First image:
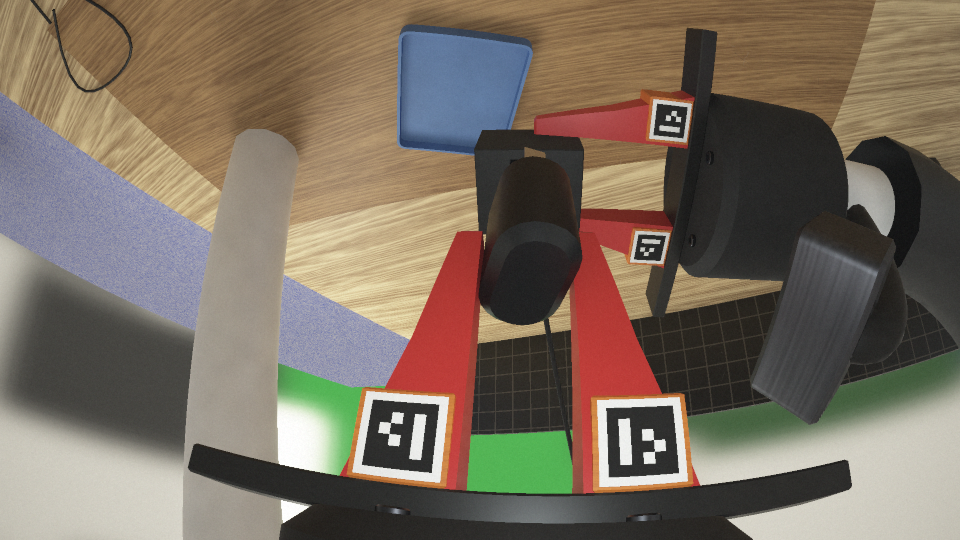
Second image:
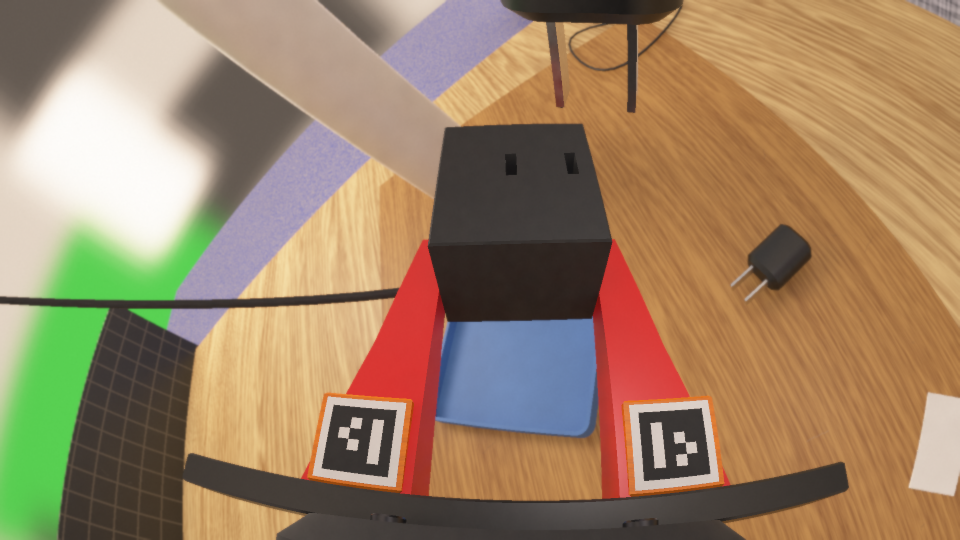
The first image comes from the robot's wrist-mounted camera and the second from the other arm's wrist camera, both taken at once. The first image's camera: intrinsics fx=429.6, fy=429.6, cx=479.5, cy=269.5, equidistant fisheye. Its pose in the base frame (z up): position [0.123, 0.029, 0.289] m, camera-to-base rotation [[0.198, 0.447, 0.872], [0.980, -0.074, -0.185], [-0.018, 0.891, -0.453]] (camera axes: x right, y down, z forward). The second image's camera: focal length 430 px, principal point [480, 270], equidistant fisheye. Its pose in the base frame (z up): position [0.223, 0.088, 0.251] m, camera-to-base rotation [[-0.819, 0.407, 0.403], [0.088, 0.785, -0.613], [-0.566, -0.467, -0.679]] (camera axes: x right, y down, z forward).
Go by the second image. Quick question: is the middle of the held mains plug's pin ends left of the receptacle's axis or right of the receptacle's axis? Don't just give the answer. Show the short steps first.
Tip at [597, 101], receptacle at [541, 163]
Gap along the axis ≈ 16.6 mm
Pushed straight in, it lands at [589, 171]
Its miss has a component of 48.4 px right
Scale that way ≈ 4.81 px/mm
Offset = 48.4 / 4.81 = 10.1 mm
So: right
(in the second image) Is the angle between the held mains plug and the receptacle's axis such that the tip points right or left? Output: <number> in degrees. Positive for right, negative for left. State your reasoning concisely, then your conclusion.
Tip at [597, 101]
10 mm back along its center line: [595, 53]
If it were straight, that would be at [602, 52]
The difference has a component of 7.3 px left
At about 5.92 px/mm, that's 7.3 / 5.92 = 1.2 mm
Its rear end leans asin(1.2 / 10) = 7° that way, so its tip points right
So: 7
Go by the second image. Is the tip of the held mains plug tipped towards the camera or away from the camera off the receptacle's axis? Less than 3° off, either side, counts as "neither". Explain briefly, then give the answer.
Tip at [597, 101]
10 mm back along its center line: [595, 53]
If it were straight, that would be at [602, 52]
The difference has a component of 0.8 px towards the camera
At about 2.31 px/mm, that's 0.8 / 2.31 = 0.3 mm
Its rear end leans asin(0.3 / 10) = 2° that way, so its tip points away from the camera
So: neither
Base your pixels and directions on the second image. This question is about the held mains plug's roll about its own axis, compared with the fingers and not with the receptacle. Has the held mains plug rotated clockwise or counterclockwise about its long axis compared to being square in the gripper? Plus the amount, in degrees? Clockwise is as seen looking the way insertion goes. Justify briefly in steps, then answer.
Across its tip, its midline runs from [559, 99] to [636, 105]
Square in the fingers, that would run from [559, 105] to [635, 99]
So it's rolled about 17° clockwise
So: 17° clockwise
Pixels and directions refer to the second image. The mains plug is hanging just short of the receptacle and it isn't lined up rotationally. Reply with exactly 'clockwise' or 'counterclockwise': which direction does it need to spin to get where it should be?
counterclockwise
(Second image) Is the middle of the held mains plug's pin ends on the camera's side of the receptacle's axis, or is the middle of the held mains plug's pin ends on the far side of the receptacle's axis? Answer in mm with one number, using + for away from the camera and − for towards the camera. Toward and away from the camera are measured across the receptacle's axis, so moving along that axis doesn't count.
-1.0
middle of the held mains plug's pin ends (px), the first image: [527, 169]
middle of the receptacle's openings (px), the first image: [520, 180]
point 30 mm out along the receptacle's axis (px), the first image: [517, 217]
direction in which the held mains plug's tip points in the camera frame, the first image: [0.09, -0.64, 0.76]
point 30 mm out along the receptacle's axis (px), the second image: [543, 28]
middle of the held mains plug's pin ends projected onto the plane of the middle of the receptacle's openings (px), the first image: [528, 153]
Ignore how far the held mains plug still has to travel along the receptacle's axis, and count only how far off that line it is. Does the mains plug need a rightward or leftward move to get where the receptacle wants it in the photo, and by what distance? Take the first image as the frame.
Leftward, 2.2 mm
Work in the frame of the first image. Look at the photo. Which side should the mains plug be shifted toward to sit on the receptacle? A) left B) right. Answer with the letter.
A
